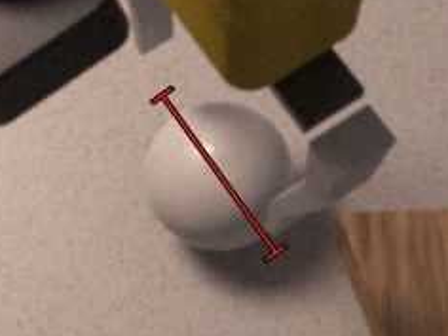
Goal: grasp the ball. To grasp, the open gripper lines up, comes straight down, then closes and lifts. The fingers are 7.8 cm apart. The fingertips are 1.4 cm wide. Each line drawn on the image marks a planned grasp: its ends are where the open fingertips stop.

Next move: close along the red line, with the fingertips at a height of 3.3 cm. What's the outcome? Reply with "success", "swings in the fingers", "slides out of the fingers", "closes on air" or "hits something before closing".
success
